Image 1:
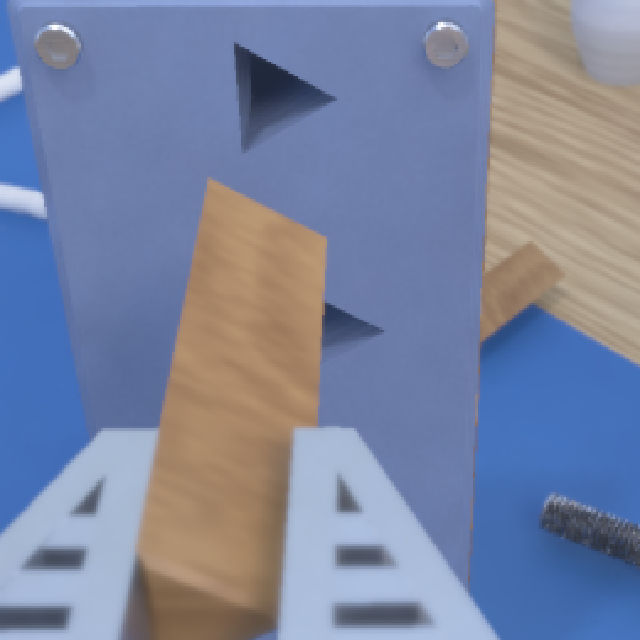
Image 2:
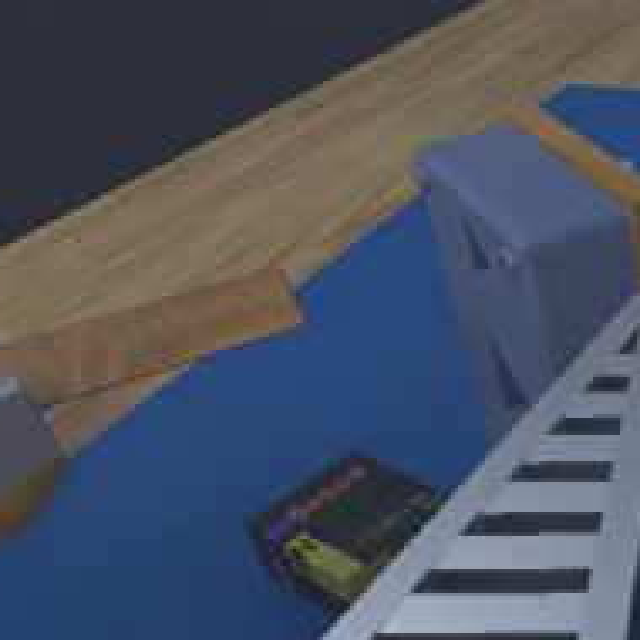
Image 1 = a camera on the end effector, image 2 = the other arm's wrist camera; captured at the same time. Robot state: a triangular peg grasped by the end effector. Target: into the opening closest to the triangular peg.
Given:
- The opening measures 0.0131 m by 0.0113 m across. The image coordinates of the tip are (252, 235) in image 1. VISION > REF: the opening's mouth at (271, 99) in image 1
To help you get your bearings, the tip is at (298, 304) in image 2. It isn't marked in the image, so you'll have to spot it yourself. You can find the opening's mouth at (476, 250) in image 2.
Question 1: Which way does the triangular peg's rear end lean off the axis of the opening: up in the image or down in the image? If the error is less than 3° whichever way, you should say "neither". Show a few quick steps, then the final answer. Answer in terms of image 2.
Tip at (298, 304)
30 mm back along its center line: (98, 365)
If it were straight, that would be at (97, 365)
The difference has a component of 0.2 px down in the image
At about 6.64 px/mm, that's 0.2 / 6.64 = 0.0 mm
Its rear end leans asin(0.0 / 30) = 0° that way
So: neither

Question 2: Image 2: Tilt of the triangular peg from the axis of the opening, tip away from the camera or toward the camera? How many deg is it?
0°

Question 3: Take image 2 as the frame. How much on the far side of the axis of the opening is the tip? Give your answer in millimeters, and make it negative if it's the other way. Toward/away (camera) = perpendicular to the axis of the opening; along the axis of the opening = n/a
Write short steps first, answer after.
Image 2: tip at (298, 304), opening at (476, 250)
Image 1: tip at (252, 235), opening at (271, 99)
Let g be the gap along the axis, d the offset away from image 2's camera, and s the offset downward in image 2
s ≈ 0.0 mm
In image 2 it looks 30.9 mm out along the axis: 0.97 g + 0.24 d = 30.9
In image 1 it looks 0.0 mm across the axis (right is positive): -0.79 d + 0.62 s = 0.0
Solving: g = 31.9 mm, d = 0.0 mm
So: 0.0

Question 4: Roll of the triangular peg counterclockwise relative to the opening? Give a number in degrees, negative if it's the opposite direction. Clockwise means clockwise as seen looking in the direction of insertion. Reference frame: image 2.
0
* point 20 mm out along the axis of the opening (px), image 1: (260, 179)
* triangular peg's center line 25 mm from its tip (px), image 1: (232, 381)
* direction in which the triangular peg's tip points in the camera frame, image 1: [-0.01, -0.68, 0.74]
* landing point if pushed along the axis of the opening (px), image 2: (476, 250)
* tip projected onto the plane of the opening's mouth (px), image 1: (271, 99)
